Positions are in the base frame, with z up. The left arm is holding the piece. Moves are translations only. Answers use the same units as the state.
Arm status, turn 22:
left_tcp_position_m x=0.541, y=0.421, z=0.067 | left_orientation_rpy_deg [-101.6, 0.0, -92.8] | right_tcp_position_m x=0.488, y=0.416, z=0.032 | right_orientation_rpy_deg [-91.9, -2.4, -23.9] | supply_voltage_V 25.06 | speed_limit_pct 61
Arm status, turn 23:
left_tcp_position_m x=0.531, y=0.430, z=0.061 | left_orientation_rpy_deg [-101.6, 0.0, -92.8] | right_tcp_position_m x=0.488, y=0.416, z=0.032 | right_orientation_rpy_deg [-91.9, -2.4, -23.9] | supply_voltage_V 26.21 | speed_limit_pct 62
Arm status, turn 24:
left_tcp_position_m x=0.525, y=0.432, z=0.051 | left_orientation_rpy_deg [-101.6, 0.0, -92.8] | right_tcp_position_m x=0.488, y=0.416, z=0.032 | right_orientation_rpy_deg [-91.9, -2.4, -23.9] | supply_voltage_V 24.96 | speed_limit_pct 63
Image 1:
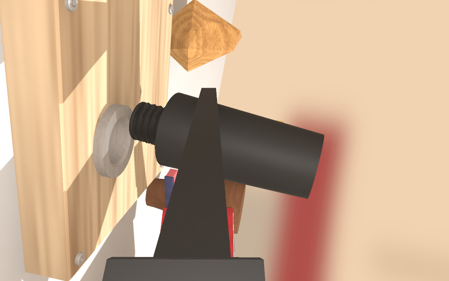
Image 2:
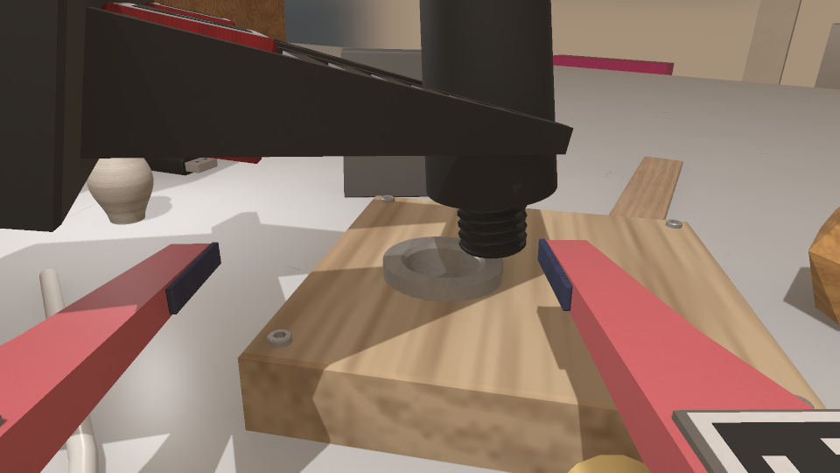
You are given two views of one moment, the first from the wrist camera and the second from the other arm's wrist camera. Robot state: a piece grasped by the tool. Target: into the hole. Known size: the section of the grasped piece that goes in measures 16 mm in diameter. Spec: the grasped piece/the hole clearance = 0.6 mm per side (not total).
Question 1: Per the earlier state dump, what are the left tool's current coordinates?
x=0.525, y=0.432, z=0.051
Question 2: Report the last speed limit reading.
63%
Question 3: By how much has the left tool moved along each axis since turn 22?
x=-0.016, y=0.011, z=-0.016
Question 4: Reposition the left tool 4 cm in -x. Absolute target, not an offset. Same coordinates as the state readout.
x=0.485, y=0.432, z=0.051
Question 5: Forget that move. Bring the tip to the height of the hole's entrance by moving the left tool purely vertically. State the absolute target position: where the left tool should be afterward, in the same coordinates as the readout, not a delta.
x=0.525, y=0.432, z=0.049
